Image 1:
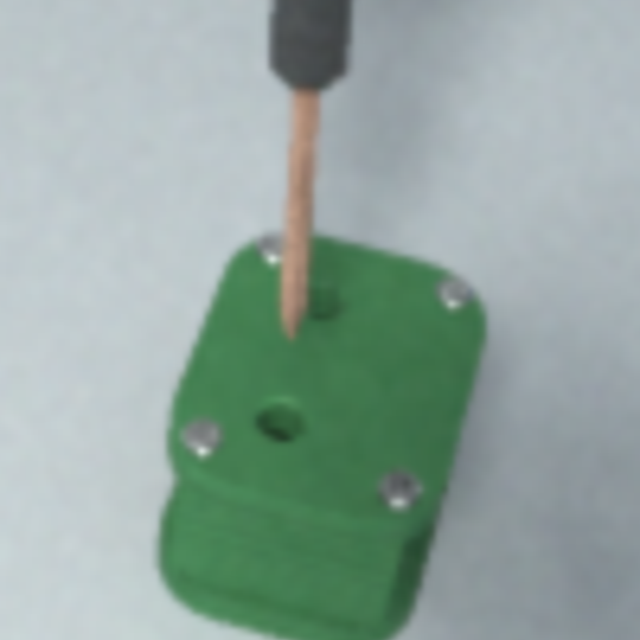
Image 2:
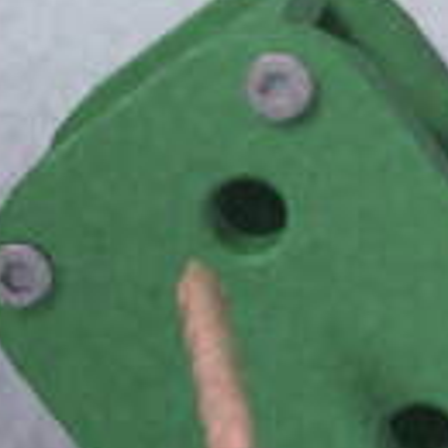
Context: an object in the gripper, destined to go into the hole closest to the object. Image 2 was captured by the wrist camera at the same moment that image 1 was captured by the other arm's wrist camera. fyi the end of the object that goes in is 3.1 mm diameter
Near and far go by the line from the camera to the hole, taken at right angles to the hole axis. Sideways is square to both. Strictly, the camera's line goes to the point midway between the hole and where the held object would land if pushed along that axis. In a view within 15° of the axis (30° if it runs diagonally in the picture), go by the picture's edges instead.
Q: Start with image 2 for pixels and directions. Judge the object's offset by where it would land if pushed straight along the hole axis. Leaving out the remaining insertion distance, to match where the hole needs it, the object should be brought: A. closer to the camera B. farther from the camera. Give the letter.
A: B
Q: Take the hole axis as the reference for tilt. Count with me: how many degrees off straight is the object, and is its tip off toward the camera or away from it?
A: 2 degrees, toward the camera.
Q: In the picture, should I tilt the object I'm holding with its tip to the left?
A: No
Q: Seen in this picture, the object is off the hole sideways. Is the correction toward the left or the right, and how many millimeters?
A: Toward the right, 2.2 mm
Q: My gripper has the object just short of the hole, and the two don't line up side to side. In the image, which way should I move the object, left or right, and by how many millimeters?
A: Right, 2.2 mm
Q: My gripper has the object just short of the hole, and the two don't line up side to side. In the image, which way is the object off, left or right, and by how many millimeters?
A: Left, 2.2 mm
